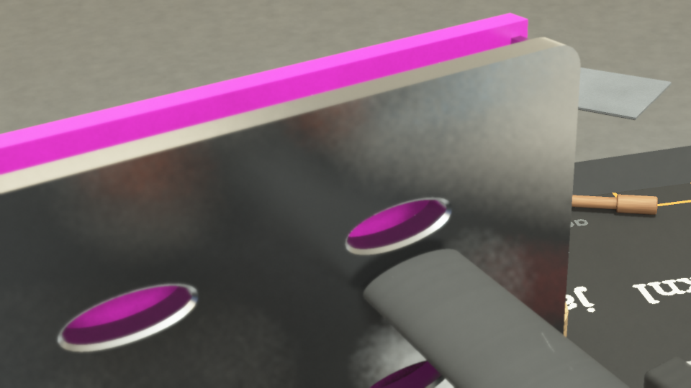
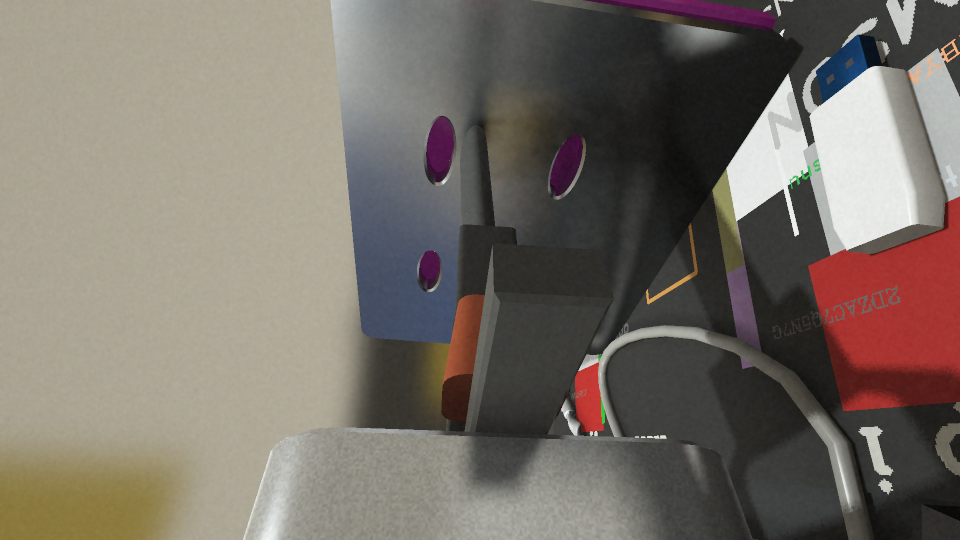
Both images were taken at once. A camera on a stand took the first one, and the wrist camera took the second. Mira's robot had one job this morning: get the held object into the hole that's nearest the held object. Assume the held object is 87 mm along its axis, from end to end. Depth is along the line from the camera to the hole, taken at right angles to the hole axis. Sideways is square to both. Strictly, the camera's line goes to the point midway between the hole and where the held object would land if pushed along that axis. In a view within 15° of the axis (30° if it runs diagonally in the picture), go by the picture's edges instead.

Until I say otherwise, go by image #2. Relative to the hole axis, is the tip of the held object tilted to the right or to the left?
Left

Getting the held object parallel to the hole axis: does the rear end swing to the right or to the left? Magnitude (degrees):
Left, 2.6 degrees

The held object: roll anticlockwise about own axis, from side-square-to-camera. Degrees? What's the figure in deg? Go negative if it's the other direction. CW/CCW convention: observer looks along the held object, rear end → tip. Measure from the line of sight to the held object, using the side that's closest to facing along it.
-7.3

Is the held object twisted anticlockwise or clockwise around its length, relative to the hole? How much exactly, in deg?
Anticlockwise, 3.1 degrees

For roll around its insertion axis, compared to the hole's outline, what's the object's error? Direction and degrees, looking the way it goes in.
Counterclockwise 3.1°
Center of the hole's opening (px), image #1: [400, 225]
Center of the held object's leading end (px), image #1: [412, 274]
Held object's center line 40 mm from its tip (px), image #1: [526, 375]
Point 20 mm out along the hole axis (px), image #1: [452, 265]
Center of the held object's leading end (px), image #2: [473, 159]
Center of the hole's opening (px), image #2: [439, 153]
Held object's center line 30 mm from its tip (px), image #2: [477, 217]
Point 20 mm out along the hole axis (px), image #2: [435, 188]
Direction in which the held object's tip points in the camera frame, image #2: [-0.04, -0.74, 0.67]
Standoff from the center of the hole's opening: 2.9 mm
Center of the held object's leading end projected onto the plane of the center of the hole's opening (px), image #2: [473, 154]
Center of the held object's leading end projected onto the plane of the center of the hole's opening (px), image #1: [405, 269]

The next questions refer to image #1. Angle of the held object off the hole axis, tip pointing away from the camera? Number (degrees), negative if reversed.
-1.9

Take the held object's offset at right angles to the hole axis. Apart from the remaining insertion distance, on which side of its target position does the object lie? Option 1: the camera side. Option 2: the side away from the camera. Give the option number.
2
